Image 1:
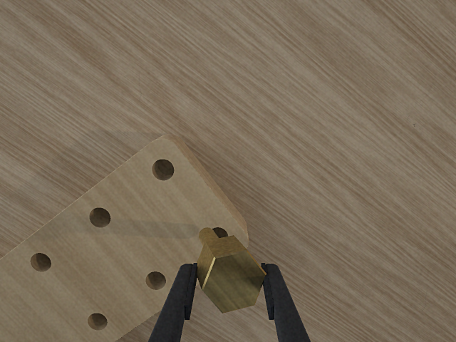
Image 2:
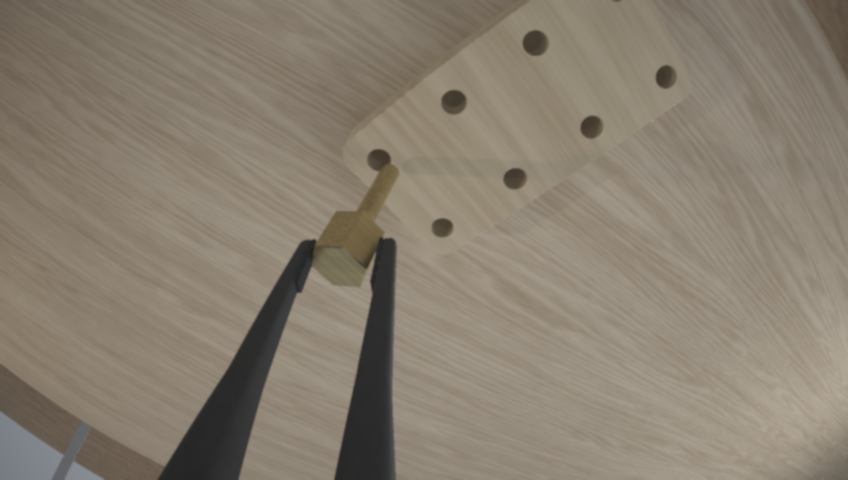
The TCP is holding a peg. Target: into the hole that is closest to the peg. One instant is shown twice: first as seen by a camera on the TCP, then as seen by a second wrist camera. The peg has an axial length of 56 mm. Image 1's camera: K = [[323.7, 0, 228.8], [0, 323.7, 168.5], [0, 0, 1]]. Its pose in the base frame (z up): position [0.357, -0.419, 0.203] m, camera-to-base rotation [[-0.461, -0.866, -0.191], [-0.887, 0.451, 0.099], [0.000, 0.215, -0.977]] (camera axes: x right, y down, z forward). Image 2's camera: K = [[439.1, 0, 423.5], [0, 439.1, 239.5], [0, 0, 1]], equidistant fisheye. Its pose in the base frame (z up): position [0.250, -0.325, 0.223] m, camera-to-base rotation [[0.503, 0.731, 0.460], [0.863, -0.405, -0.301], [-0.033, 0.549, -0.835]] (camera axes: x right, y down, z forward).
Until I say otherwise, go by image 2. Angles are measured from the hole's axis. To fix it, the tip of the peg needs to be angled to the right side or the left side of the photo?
It needs to be angled to the left side.

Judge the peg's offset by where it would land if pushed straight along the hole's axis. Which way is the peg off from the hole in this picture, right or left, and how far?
Right, 5.8 mm

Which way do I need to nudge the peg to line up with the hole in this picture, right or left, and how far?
Left, 5.8 mm

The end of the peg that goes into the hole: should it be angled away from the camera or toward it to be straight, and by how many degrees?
Away from the camera, 13°

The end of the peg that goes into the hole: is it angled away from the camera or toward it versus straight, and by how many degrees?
Toward the camera, 13°

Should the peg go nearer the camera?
Yes
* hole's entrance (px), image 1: (217, 237)
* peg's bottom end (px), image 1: (206, 235)
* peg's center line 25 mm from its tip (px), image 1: (216, 251)
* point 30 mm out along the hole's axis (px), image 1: (215, 268)
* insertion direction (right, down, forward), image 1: [0.00, -0.22, 0.98]
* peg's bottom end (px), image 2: (390, 171)
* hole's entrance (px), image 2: (378, 160)
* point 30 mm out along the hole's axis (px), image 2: (368, 192)
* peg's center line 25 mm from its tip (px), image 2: (369, 208)
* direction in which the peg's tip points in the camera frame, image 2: [0.25, -0.66, 0.71]
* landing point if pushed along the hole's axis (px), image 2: (391, 166)
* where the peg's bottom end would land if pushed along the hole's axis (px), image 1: (207, 231)

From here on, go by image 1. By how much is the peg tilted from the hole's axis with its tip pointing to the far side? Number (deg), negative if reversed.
+11

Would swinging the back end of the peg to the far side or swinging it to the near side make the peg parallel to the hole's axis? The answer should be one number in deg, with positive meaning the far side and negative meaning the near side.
+11

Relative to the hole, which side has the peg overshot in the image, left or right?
Left

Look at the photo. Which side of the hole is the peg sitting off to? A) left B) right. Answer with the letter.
A
